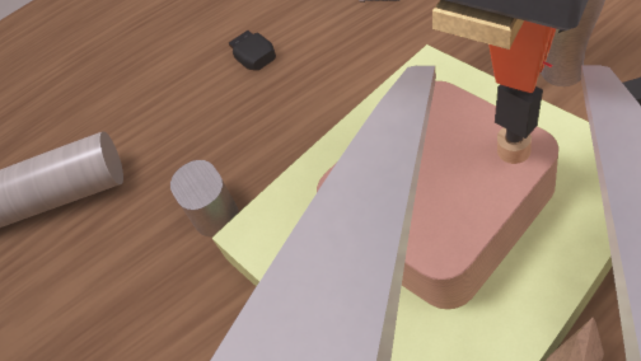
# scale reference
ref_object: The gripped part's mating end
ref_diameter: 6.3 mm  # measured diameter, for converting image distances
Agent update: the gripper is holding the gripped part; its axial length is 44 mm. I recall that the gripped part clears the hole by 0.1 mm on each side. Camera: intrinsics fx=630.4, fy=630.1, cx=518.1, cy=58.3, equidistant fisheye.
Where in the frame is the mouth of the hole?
[514, 137]

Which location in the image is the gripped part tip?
[514, 136]

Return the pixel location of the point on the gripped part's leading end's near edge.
[514, 143]

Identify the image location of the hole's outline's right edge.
[523, 137]

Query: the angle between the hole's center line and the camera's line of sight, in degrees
40°

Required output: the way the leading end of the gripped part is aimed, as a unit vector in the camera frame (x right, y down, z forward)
[-0.09, 0.77, 0.63]

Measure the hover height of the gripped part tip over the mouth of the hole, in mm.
3.4 mm

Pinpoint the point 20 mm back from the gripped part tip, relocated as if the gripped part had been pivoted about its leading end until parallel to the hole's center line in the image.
[514, 97]

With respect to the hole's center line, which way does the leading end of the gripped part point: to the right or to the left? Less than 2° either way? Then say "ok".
Left

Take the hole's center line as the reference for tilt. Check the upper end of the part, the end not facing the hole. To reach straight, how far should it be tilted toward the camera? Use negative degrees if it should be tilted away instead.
3°

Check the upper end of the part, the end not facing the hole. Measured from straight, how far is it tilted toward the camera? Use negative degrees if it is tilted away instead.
-3°

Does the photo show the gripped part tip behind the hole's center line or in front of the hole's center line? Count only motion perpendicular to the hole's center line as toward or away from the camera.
In front
